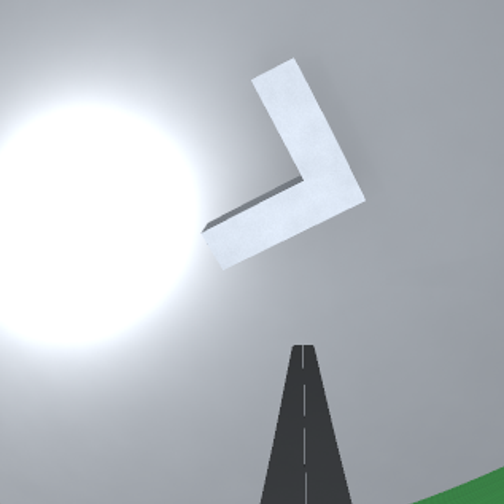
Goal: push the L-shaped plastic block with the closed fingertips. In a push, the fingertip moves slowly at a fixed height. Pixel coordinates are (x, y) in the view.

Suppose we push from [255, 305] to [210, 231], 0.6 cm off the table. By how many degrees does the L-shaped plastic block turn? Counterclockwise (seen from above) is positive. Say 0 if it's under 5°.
-19
